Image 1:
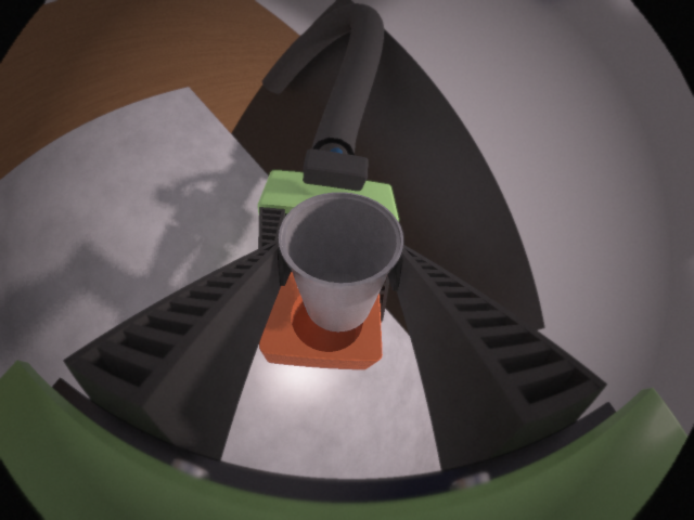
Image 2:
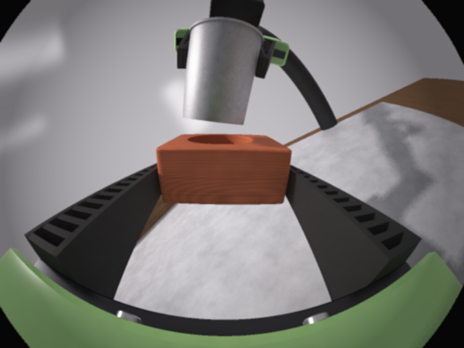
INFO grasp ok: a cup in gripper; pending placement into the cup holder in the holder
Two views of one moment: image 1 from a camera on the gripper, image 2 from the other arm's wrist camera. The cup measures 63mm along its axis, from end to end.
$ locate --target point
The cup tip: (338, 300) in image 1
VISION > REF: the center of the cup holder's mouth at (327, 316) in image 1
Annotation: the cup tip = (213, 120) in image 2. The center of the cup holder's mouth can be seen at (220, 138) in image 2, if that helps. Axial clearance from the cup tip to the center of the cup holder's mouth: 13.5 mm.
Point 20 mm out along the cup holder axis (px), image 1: (331, 304)
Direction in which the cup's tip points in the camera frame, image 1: [-0.02, 0.58, 0.81]
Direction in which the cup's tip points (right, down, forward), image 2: [-0.14, 0.92, 0.36]
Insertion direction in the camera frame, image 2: [-0.02, 0.93, 0.36]
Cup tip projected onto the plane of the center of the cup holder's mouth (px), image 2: (213, 139)
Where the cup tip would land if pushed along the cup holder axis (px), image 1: (335, 308)
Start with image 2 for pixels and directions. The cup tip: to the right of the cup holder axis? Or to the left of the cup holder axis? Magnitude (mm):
Left, 5.3 mm
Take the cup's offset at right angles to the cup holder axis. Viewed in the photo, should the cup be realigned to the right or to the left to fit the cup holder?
Right
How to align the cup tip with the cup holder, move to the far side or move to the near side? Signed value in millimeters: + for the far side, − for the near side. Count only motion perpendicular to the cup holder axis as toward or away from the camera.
5.9
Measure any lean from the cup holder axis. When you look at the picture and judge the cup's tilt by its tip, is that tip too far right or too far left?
The tip is too far left.
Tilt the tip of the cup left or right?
Right
